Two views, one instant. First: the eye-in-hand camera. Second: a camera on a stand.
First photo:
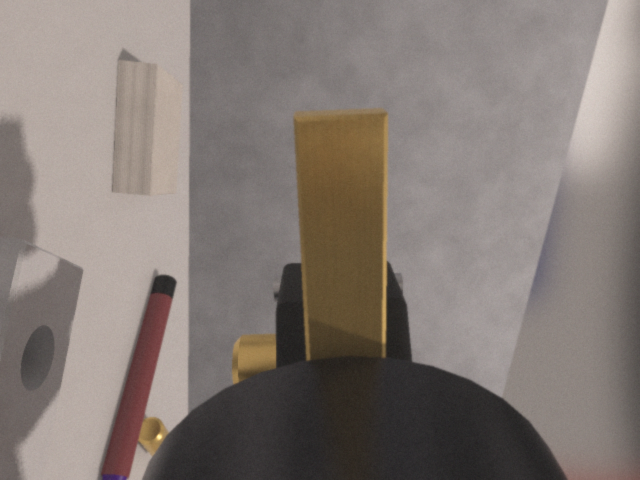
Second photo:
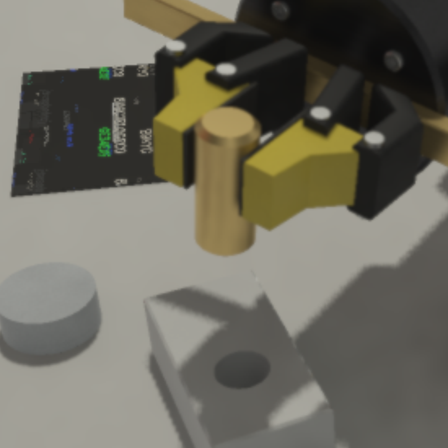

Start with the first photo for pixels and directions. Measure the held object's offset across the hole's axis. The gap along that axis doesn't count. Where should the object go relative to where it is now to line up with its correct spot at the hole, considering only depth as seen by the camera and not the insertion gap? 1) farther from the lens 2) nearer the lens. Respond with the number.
2

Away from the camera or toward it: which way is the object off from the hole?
away

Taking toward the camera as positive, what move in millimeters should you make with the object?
1 mm

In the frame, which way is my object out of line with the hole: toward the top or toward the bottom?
top

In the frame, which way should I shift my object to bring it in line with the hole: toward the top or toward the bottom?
bottom

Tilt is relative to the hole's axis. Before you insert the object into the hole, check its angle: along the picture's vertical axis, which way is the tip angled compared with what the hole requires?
Down

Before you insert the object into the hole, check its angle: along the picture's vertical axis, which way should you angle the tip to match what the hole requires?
Up

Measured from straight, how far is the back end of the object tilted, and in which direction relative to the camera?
4°, toward the camera

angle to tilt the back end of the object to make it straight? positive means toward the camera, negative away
-4°

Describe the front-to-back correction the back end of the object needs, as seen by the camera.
Leaning away from the camera
